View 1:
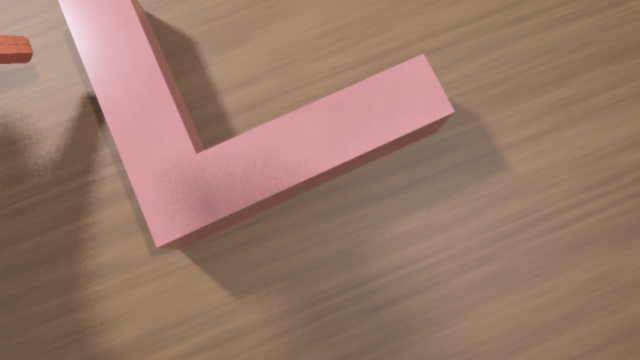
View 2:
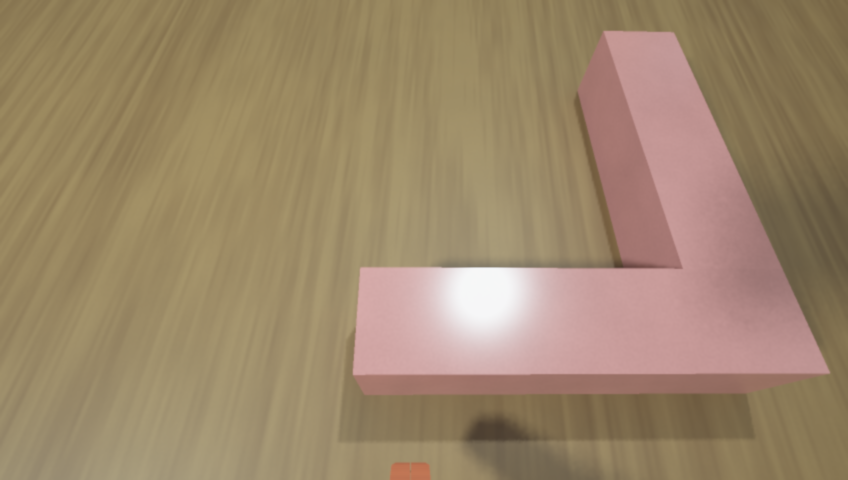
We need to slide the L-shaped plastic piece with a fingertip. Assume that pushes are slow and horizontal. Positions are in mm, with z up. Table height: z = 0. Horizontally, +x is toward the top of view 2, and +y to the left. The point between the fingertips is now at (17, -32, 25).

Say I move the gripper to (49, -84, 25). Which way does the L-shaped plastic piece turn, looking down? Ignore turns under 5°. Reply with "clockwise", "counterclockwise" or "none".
none
